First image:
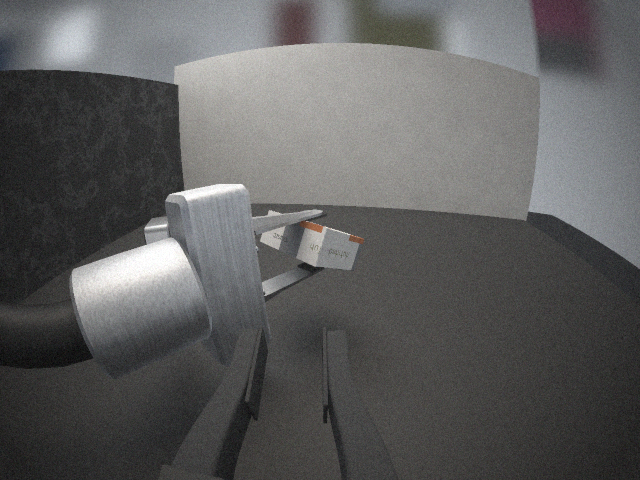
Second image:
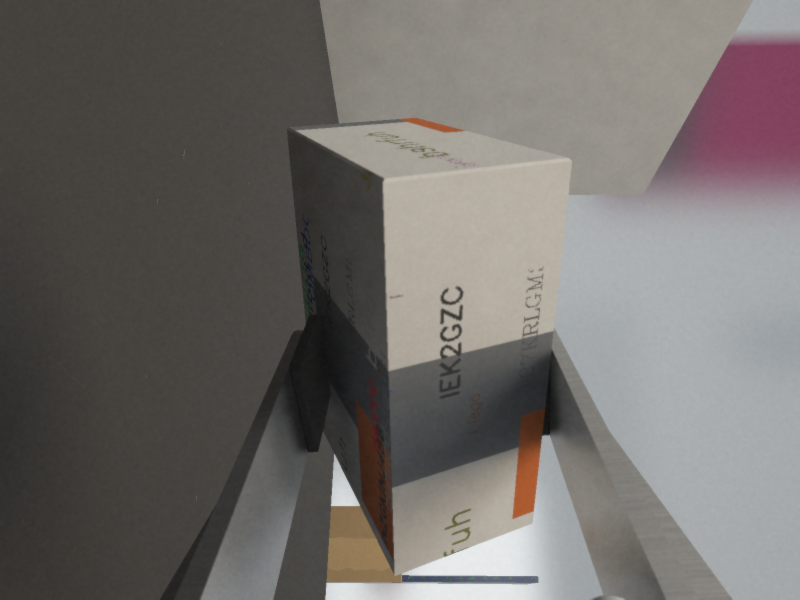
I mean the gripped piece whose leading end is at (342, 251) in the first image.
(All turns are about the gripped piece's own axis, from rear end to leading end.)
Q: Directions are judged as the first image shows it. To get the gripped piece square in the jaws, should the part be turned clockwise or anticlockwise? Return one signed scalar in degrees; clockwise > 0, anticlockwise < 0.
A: -24.4

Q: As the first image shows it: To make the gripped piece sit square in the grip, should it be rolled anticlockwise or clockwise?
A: anticlockwise

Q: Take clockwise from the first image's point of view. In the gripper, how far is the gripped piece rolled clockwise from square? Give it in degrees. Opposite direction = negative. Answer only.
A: +24.4
